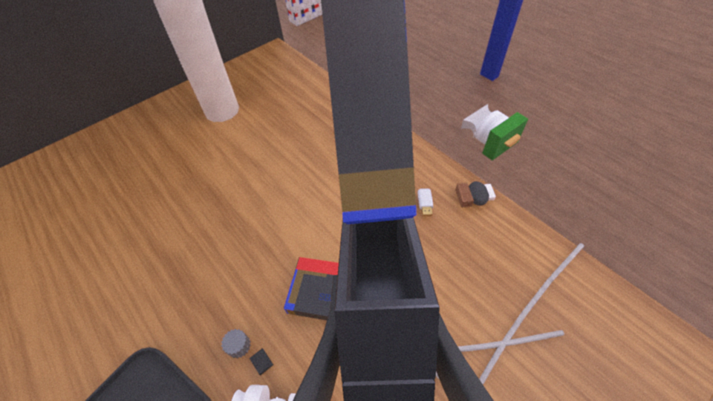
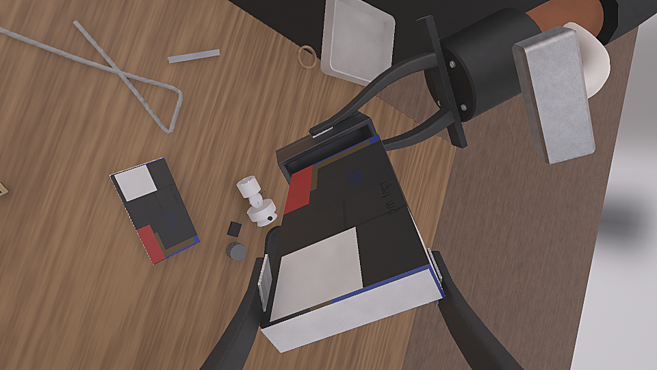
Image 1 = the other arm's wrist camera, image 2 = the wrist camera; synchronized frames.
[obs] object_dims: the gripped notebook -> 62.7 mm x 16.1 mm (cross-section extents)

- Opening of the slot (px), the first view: x=379, y=231
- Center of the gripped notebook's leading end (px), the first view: x=370, y=194
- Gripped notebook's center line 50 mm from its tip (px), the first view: x=355, y=14
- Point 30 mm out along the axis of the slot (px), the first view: x=376, y=140
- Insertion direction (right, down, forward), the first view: [0.05, 0.90, 0.43]
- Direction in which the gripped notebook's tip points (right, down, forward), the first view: [0.09, 0.97, 0.22]
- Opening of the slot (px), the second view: x=331, y=156
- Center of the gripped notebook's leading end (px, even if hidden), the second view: x=339, y=164
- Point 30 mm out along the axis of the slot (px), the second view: x=341, y=169
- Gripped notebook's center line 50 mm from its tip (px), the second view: x=342, y=203
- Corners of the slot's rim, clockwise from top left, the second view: x=284, y=166, x=368, y=125, x=376, y=147, x=296, y=187
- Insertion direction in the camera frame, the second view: [-0.19, -0.35, 0.92]
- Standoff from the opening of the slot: 14.0 mm
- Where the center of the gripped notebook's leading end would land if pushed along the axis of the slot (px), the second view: x=334, y=158
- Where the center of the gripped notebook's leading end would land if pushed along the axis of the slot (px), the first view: x=371, y=233
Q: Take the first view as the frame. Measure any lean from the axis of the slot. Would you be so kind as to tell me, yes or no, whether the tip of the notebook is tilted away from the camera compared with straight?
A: No
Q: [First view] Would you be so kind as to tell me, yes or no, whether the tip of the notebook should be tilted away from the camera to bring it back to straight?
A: Yes
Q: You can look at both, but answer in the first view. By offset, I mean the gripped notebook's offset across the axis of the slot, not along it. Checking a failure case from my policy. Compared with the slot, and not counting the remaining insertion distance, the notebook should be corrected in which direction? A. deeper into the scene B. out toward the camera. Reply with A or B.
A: A
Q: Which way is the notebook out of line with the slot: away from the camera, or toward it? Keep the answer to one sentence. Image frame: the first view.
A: It is out of line toward the camera.
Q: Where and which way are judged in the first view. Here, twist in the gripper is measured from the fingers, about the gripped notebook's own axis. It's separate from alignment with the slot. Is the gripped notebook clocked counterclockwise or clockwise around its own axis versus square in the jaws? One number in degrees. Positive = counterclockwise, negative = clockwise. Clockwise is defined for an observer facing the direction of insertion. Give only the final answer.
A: 24
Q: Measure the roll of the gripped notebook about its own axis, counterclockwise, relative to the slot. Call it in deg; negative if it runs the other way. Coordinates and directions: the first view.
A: 3
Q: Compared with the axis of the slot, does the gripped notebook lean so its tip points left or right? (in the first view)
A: Right
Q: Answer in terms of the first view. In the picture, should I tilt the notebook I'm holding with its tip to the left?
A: Yes
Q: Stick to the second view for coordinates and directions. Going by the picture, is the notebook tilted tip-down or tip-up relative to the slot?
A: tip-up
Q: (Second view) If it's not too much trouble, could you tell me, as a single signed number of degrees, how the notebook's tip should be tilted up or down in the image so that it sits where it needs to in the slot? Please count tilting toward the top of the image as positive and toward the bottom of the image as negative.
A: -7°
